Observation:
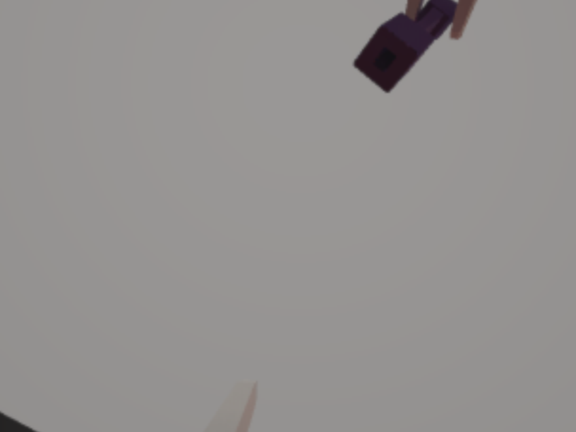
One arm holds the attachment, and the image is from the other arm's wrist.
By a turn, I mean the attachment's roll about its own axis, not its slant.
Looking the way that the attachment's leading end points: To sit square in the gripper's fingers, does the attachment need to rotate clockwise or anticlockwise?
clockwise
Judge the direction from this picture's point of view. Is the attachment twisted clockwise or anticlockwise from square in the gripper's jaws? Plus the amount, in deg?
29° clockwise
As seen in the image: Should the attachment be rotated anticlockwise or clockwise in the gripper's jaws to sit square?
anticlockwise
